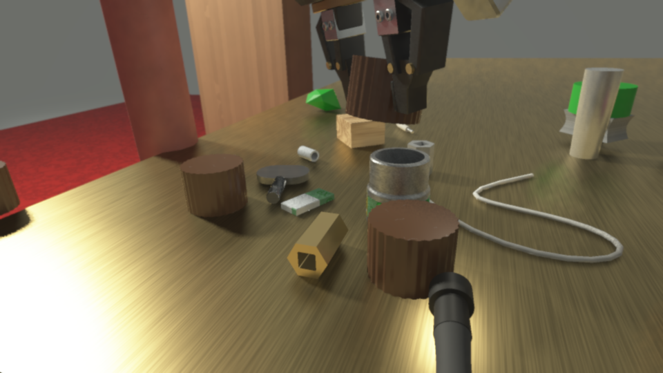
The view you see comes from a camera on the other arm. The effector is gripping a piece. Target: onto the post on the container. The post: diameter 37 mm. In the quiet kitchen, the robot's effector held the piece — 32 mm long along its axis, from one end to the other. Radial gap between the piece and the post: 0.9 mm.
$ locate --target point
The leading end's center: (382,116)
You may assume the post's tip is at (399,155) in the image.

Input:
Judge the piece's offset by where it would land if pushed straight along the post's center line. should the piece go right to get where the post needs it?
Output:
yes

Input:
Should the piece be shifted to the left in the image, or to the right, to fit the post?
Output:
It should be shifted to the right.

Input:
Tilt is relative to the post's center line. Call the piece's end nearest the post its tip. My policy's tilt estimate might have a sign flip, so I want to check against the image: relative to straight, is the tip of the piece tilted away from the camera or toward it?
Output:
The tip is tilted toward the camera.

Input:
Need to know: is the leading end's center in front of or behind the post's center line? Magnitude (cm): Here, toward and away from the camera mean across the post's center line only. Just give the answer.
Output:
0.53 cm in front

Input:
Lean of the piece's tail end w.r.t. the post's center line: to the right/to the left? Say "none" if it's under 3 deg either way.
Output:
Right

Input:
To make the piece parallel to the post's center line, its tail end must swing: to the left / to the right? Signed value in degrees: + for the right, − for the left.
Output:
-7.7
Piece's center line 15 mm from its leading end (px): (386,90)
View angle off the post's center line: 71.9 deg
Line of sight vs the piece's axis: 82.5 deg
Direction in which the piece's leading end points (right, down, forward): [-0.12, 0.94, 0.33]
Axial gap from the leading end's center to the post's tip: 2.53 cm
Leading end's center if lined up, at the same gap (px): (401,115)
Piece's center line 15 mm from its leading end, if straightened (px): (382,90)
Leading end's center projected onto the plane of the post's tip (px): (381,158)
